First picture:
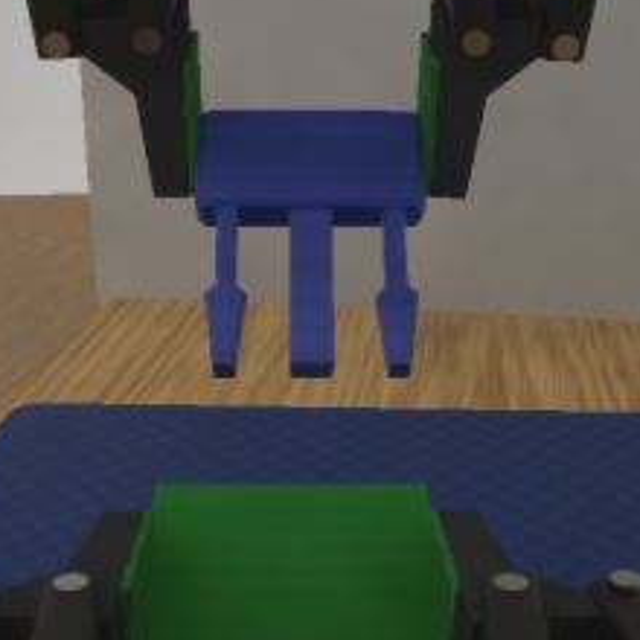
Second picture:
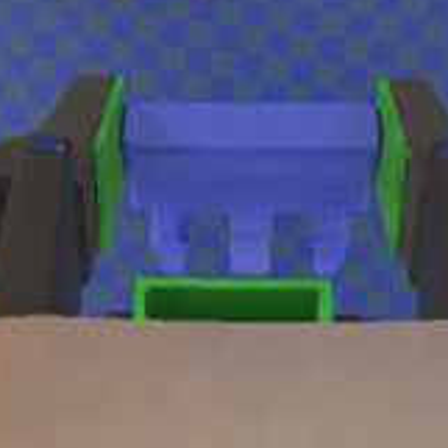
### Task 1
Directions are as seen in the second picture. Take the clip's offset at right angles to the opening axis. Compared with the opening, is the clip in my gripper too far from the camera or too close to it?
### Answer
It's too far from the camera.
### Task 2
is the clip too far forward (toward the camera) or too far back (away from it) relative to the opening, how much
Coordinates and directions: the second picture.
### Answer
too far back, 1 mm
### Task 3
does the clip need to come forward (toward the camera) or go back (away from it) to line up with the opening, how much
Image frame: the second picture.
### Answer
forward, 1 mm
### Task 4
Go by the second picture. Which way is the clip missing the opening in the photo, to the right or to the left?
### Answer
It's missing it to the right.
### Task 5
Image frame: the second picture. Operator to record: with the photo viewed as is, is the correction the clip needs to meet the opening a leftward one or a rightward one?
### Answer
Leftward
